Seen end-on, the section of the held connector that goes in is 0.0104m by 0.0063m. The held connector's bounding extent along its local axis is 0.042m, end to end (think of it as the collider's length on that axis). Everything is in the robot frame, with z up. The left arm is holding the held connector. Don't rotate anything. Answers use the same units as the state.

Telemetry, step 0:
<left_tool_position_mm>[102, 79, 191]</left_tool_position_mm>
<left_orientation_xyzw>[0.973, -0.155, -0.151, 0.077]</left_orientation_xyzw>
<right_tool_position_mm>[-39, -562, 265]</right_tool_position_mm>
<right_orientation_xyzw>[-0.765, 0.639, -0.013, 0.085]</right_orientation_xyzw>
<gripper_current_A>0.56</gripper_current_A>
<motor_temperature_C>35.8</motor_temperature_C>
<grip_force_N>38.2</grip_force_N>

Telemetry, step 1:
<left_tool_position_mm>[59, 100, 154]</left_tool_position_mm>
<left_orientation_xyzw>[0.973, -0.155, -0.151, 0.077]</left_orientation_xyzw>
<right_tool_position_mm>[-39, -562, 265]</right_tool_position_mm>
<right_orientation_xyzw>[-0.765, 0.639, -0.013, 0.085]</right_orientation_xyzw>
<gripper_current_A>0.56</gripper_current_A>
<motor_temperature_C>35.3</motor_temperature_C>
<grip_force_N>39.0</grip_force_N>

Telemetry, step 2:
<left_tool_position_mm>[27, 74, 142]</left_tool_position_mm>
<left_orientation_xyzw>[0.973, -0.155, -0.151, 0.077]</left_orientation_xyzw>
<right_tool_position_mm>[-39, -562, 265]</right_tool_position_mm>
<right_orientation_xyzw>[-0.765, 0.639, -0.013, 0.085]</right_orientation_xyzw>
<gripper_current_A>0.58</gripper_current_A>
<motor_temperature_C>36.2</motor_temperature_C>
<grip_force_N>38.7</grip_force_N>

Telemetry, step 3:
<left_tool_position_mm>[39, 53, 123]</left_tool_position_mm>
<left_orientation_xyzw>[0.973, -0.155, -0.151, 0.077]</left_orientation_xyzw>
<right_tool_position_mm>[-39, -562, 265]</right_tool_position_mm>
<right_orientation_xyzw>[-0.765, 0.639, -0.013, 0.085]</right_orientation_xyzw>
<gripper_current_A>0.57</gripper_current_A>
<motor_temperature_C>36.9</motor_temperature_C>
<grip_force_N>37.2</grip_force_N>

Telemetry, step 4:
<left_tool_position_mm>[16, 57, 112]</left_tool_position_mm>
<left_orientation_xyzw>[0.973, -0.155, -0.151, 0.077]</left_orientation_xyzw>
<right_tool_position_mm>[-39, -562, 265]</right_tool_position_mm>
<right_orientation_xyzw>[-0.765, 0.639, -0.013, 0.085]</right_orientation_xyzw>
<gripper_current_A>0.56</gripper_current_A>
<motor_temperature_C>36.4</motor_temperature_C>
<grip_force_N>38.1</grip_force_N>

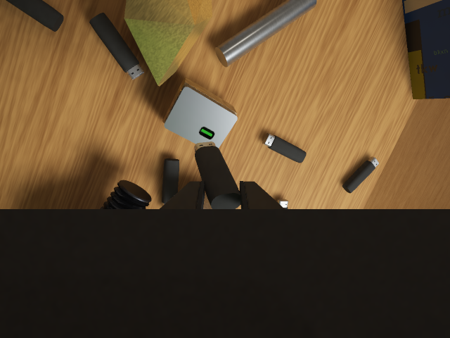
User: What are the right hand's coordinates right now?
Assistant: [-39, -562, 265]
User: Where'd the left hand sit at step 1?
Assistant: [59, 100, 154]
